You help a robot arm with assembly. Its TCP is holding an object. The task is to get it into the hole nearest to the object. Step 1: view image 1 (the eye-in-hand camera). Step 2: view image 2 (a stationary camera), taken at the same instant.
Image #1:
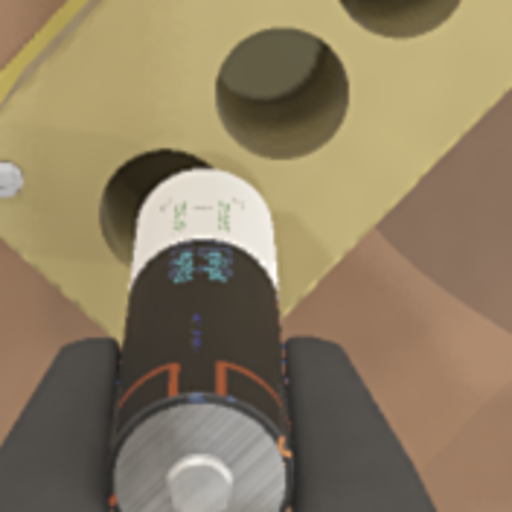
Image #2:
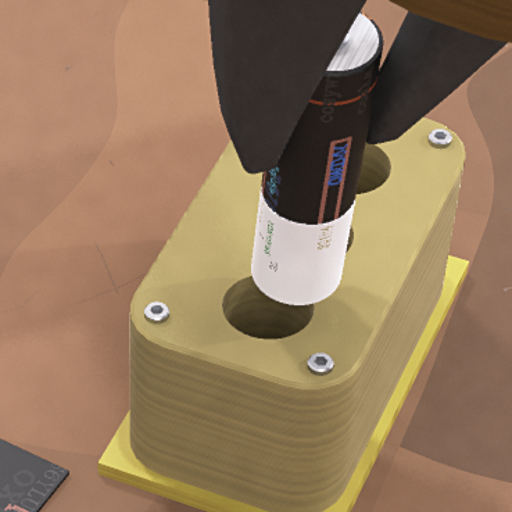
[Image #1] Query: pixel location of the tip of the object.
[205, 231]
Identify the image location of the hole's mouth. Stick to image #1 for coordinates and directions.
[165, 214]
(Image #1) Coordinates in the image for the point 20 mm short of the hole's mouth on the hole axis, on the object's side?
[161, 268]
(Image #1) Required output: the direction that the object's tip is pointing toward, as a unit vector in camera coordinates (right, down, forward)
[-0.01, -0.26, 0.97]
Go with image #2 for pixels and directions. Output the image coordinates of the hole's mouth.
[268, 306]
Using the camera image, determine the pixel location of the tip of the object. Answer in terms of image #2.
[296, 271]
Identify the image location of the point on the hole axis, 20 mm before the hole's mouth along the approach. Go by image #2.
[275, 213]
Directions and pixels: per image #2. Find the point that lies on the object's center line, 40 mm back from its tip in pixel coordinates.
[323, 89]
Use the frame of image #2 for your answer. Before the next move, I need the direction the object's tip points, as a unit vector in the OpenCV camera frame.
[0.01, 0.55, 0.83]
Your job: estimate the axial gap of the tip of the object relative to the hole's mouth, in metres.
0.0065 m
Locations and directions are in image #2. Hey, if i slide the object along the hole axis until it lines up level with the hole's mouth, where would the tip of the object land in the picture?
[293, 300]
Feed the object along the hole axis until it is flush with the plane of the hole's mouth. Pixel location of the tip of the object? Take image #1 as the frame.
[204, 215]
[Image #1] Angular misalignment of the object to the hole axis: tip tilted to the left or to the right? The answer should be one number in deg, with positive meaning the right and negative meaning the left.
0.3
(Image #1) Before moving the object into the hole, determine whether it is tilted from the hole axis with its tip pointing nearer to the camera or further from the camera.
nearer
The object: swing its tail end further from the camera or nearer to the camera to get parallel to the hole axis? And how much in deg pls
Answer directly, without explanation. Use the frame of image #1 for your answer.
nearer, 6.1 degrees
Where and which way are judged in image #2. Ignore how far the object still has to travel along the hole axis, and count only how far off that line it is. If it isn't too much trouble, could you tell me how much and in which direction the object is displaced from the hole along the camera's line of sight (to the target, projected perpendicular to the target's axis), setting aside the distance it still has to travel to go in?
1.7 mm away from the camera
